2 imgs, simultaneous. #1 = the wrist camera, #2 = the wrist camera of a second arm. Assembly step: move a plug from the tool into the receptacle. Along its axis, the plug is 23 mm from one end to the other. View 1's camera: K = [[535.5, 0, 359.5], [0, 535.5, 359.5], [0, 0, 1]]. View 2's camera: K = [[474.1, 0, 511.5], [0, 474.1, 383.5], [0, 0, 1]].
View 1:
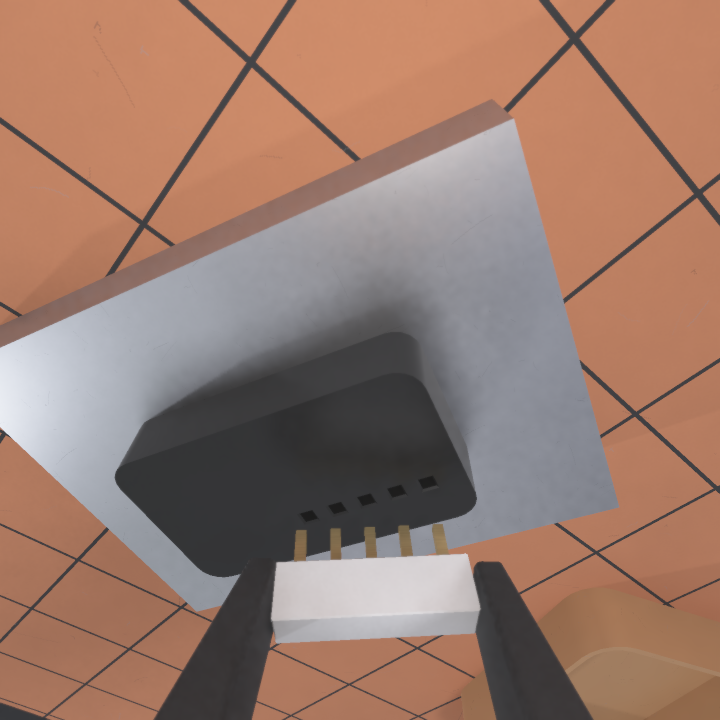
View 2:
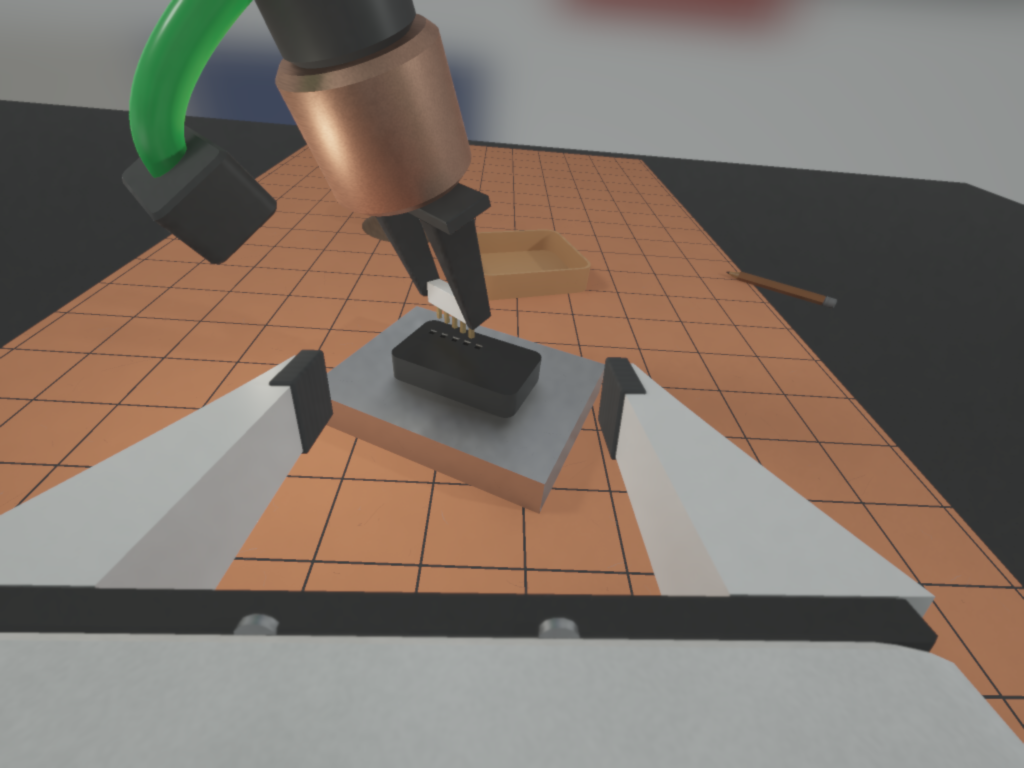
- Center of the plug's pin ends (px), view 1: [369, 530]
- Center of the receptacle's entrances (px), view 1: [366, 501]
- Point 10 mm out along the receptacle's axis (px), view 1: [365, 535]
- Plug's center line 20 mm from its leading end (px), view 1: [375, 611]
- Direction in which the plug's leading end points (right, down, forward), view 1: [-0.04, -0.57, 0.82]
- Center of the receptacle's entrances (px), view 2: [454, 339]
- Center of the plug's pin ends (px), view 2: [454, 327]
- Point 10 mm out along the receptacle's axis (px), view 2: [454, 325]
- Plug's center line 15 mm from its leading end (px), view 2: [454, 304]
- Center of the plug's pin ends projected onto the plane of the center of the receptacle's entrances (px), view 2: [454, 338]
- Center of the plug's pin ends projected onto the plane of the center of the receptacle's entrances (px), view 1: [370, 504]
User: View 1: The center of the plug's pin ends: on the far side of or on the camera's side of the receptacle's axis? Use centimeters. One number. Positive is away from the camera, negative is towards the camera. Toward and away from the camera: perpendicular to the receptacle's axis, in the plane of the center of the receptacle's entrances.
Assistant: 0.11
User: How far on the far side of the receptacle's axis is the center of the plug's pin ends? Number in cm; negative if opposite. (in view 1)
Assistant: 0.11
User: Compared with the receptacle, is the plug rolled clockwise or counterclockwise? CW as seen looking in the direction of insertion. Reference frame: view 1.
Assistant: Clockwise
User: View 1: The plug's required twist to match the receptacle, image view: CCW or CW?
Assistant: CCW
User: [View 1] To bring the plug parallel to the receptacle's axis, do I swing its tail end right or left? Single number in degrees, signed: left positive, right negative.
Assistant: 4
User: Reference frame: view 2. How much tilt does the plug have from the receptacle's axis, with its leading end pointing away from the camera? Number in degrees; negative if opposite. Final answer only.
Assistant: -4
